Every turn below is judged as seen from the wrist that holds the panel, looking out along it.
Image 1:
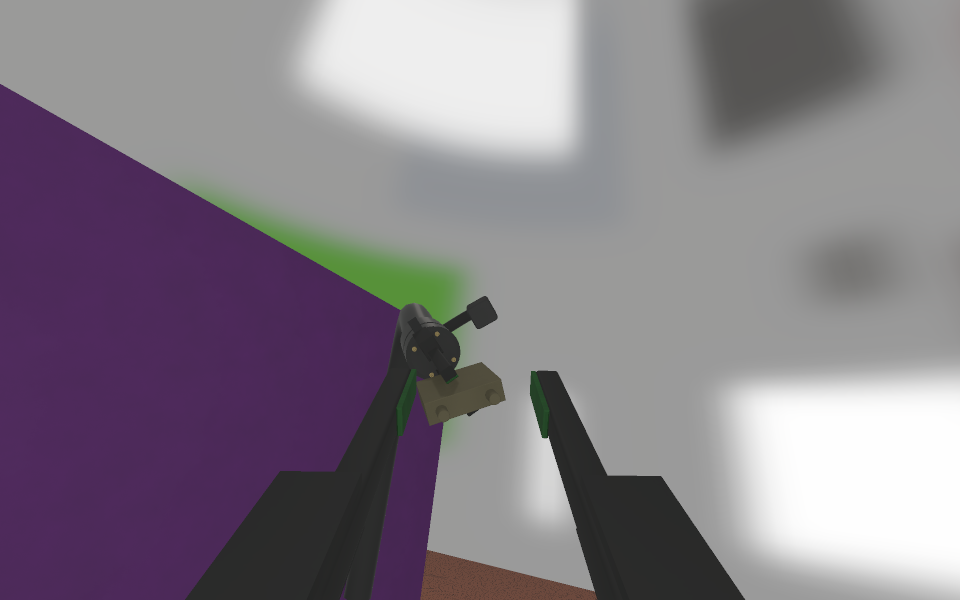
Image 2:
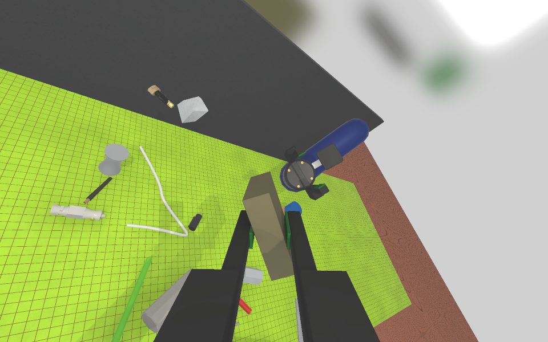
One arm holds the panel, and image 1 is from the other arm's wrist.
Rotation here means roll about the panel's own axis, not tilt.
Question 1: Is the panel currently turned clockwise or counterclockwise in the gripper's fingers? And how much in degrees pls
18.5° counterclockwise

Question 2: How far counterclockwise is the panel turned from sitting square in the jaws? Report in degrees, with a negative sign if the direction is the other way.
+18.5
